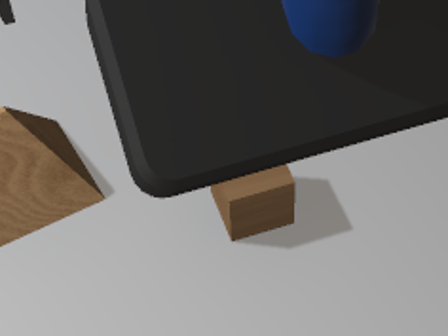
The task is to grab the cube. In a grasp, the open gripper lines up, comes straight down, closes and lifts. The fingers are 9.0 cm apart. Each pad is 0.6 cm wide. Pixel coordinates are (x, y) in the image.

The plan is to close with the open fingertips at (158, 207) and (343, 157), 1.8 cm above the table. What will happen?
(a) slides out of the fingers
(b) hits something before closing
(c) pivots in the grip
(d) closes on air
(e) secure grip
e
